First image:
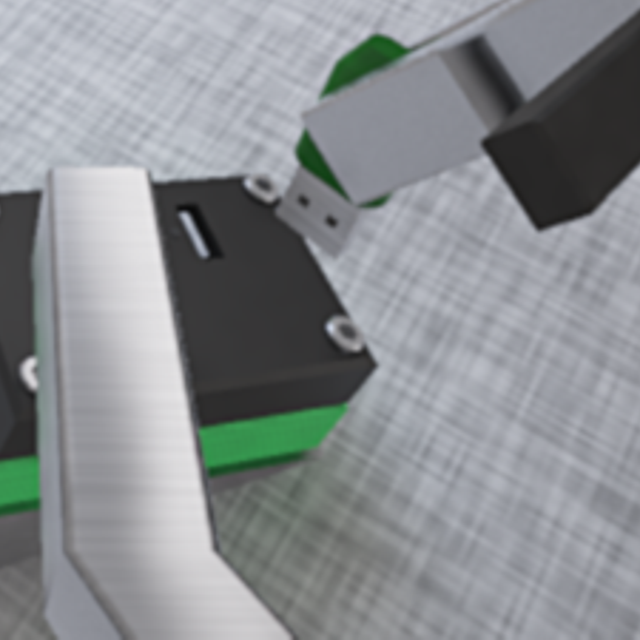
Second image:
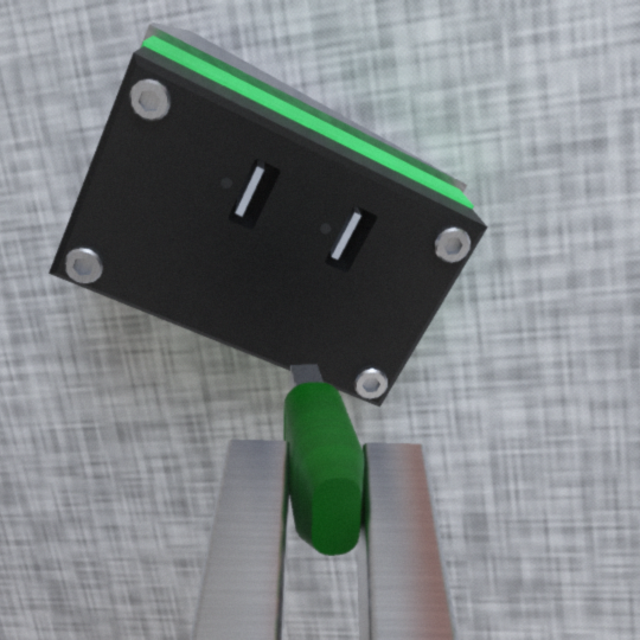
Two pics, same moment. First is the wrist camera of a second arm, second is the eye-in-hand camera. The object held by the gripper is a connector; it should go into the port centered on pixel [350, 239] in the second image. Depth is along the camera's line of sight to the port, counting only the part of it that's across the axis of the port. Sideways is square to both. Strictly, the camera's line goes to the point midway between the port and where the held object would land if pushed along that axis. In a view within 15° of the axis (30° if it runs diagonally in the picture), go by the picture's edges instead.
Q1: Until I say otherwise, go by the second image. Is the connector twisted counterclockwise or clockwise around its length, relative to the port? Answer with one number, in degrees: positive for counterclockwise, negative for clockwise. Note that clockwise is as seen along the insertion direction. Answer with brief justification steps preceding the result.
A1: Across its tip, its midline runs from (289, 398) to (316, 397)
Matched to the port, that would run from (290, 393) to (315, 402)
So it's rolled about 25° counterclockwise
Final answer: 25
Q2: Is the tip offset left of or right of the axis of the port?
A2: Left
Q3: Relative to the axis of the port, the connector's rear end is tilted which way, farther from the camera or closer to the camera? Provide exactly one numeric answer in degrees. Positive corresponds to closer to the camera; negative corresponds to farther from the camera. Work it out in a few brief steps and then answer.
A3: Tip at (303, 398)
30 mm back along its center line: (329, 492)
If it were straight, that would be at (313, 516)
The difference has a component of 19.8 px closer to the camera
At about 6.28 px/mm, that's 19.8 / 6.28 = 3.2 mm
Its rear end leans asin(3.2 / 30) = 6° that way, so its tip points farther from the camera
Final answer: 6
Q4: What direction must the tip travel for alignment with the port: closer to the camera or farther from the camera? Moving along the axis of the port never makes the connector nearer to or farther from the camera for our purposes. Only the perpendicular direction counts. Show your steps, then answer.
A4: The second image: tip at (303, 398), port at (350, 239)
The first image: tip at (311, 232), port at (199, 231)
Let g be the gap along the axis, d the offset away from the second image's camera, and s the offset to the right in the second image
s ≈ -13.1 mm
In the second image it looks 22.4 mm out along the axis: 0.34 g + 0.93 d + 0.13 s = 22.4
In the first image it looks 9.4 mm out along the axis: 0.72 g - 0.06 d + 0.69 s = 9.4
Solving: g = 26.9 mm, d = 16.1 mm
Final answer: Closer
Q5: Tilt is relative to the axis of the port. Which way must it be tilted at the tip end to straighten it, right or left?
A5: right
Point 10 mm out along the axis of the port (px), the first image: (220, 196)
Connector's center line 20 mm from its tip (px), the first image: (359, 137)
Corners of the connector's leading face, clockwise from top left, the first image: (273, 214), (288, 204), (349, 250), (335, 261)
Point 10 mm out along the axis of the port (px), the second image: (356, 258)
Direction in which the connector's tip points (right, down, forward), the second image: [-0.15, -0.30, 0.94]
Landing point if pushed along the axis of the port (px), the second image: (297, 328)
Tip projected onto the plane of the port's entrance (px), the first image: (244, 328)
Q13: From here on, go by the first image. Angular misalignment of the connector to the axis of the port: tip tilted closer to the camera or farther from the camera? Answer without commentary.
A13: Closer
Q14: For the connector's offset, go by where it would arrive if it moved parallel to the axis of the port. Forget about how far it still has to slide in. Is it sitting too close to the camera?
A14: Yes
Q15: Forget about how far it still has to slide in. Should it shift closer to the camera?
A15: No
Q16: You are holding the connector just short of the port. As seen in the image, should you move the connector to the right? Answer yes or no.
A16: No
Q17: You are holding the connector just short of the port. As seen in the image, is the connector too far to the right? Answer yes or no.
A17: Yes
